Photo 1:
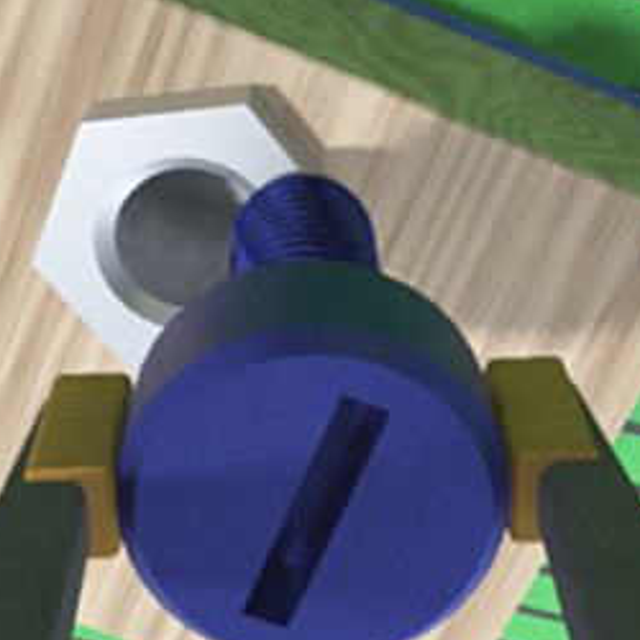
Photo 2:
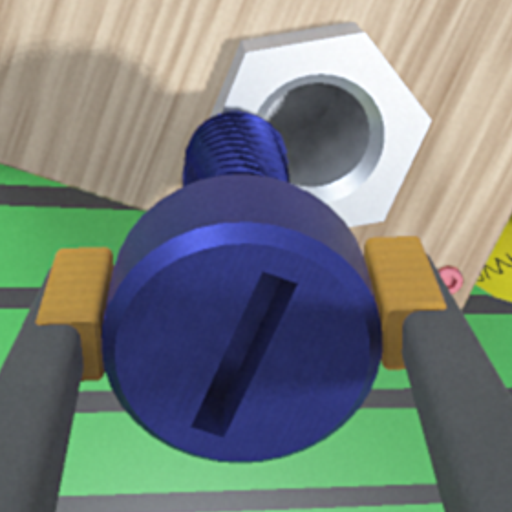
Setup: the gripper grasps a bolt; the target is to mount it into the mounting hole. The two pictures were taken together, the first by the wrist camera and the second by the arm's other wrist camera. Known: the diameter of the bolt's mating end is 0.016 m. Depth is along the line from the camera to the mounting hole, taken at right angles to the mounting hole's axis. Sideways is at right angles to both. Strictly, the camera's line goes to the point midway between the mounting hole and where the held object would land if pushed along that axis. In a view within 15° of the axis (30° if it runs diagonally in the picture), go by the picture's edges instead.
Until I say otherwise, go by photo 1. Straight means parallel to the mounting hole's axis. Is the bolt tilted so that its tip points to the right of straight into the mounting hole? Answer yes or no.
no

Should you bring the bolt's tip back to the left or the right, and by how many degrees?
The right, 4.3°

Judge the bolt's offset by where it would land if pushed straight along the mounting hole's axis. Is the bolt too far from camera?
No

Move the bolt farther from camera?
Yes

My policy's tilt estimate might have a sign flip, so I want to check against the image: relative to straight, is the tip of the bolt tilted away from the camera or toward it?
The tip is tilted away from the camera.

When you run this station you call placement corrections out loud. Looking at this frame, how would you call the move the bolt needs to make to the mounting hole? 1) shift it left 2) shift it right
1
